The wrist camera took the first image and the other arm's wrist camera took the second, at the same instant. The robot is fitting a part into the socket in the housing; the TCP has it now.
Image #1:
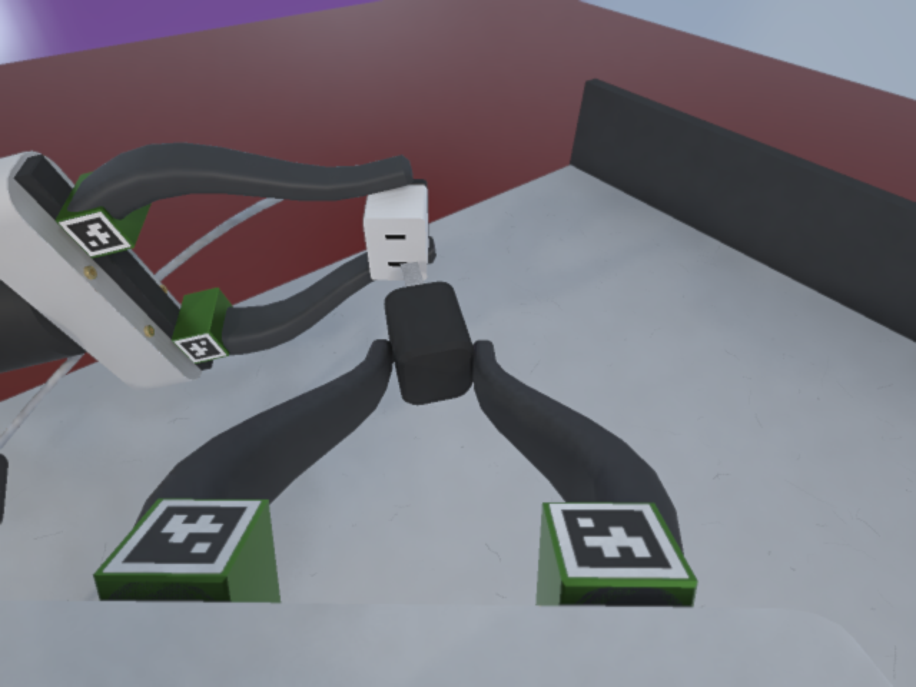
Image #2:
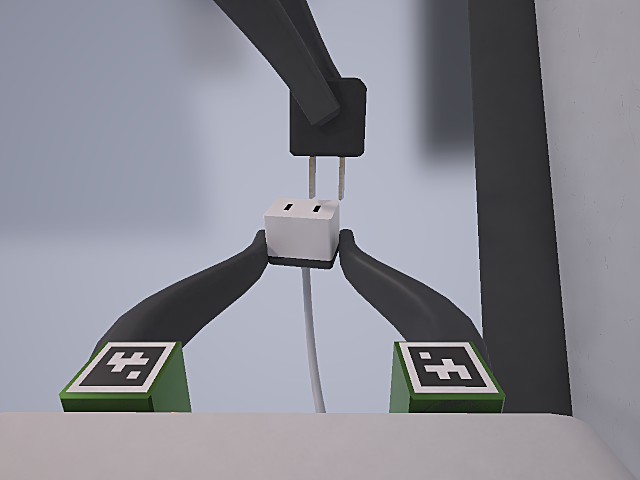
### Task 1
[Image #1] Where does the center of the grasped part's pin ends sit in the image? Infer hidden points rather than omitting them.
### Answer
(410, 276)
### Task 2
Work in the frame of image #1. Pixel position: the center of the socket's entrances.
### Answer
(396, 251)
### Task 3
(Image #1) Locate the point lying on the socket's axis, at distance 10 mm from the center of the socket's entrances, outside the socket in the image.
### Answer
(394, 270)
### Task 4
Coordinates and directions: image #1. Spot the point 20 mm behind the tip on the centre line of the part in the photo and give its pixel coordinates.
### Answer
(420, 315)
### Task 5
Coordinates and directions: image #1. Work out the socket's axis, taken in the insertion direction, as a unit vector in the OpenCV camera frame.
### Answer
[0.00, -0.76, 0.65]
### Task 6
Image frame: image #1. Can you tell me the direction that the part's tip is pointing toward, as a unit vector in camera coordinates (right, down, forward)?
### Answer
[-0.23, -0.74, 0.63]
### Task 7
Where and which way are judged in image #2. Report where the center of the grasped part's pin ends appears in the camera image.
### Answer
(326, 198)
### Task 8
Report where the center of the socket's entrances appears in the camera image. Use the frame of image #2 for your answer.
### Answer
(302, 207)
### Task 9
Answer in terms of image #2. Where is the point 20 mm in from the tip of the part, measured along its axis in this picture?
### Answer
(327, 151)
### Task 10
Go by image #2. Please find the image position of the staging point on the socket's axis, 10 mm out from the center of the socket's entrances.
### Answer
(301, 185)
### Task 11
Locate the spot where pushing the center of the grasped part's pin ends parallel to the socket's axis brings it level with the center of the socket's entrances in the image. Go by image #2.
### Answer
(326, 205)
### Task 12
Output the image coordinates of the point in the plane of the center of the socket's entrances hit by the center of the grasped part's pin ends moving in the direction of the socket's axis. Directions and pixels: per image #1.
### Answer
(410, 271)
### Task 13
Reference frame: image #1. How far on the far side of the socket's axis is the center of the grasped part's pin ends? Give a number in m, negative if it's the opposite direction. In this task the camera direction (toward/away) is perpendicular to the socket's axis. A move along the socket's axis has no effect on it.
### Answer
0.0091
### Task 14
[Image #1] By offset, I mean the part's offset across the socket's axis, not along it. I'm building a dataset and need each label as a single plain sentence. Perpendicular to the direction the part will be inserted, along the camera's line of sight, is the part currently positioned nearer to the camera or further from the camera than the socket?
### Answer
It is positioned further from the camera.
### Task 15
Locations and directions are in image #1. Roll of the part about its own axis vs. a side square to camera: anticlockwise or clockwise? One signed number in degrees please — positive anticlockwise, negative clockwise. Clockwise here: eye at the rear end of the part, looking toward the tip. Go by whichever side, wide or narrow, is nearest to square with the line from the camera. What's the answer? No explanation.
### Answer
-8
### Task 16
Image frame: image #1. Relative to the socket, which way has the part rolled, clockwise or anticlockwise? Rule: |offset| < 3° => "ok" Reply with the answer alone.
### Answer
ok
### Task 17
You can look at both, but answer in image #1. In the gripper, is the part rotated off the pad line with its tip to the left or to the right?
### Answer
left
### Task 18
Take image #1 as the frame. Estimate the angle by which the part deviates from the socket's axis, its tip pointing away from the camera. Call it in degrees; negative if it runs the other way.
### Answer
2
